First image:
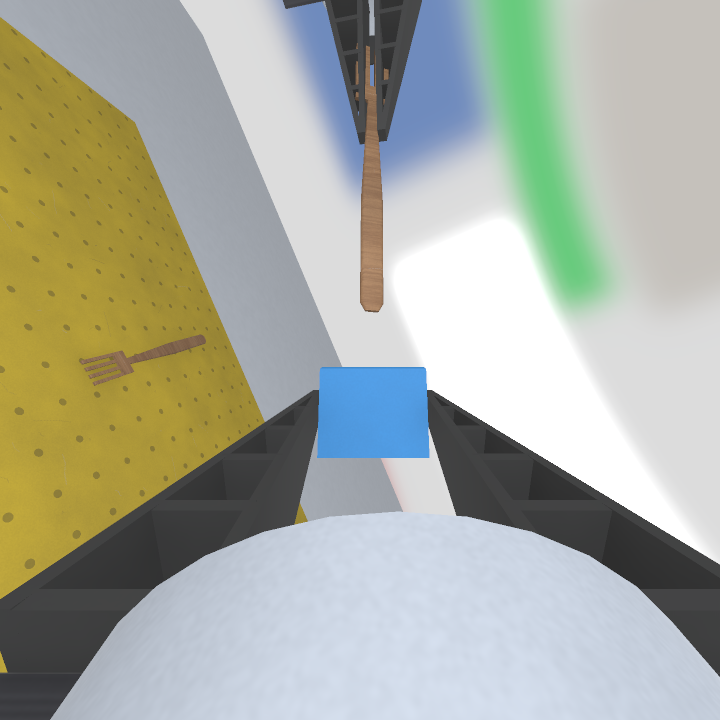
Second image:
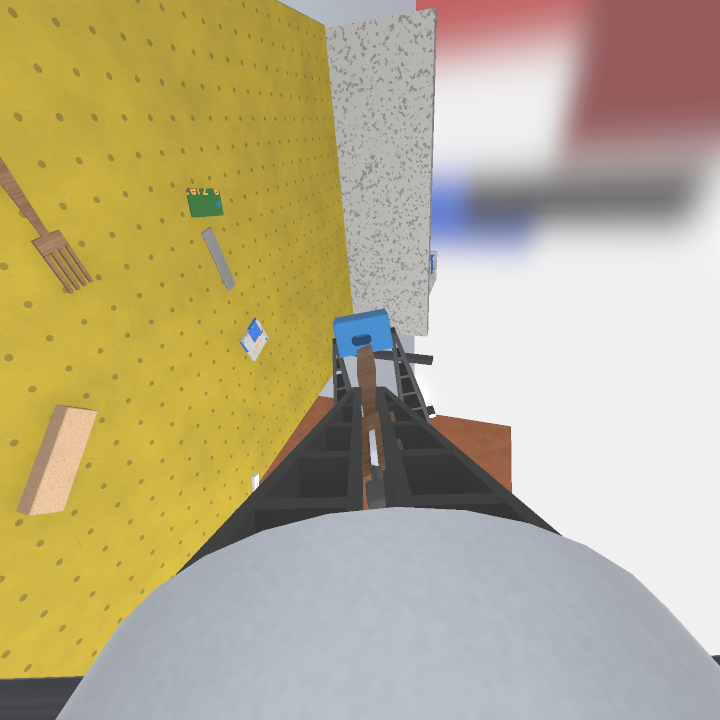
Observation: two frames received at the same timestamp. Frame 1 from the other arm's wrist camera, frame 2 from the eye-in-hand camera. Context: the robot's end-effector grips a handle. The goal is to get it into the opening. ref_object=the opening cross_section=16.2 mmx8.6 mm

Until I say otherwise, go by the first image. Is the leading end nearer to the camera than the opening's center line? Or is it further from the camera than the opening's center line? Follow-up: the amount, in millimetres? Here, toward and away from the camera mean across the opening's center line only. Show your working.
Leading end at (371, 311), opening at (367, 371)
Gap along the axis ≈ 29.0 mm
Pushed straight in, it lands at (371, 371)
Its miss has a component of 0.0 px nearer to the camera
Scale that way ≈ 0.43 px/mm
Offset = 0.0 / 0.43 = 0.0 mm
Answer: 0.0 mm
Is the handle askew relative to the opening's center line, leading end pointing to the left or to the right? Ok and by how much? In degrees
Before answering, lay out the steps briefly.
Leading end at (371, 311)
50 mm back along its center line: (371, 217)
If it were straight, that would be at (371, 217)
The difference has a component of 0.5 px to the right
At about 1.99 px/mm, that's 0.5 / 1.99 = 0.3 mm
Its back end leans asin(0.3 / 50) = 0° that way
Answer: 0°
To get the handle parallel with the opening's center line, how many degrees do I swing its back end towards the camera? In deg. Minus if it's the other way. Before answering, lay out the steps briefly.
Leading end at (371, 311)
50 mm back along its center line: (371, 217)
If it were straight, that would be at (371, 217)
The difference has a component of 0.3 px further from the camera
At about 1.24 px/mm, that's 0.3 / 1.24 = 0.2 mm
Its back end leans asin(0.2 / 50) = 0° that way
Answer: 0
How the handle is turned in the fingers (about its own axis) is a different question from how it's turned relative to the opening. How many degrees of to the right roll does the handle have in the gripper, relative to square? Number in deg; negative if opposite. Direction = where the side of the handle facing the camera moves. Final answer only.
24
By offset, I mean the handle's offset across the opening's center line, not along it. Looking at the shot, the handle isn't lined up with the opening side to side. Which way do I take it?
Left
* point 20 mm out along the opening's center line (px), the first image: (367, 329)
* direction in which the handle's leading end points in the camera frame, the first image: [-0.01, 0.97, -0.23]
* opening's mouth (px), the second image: (361, 340)
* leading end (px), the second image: (364, 347)
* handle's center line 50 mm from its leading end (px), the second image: (365, 366)
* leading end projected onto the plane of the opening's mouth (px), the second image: (363, 339)
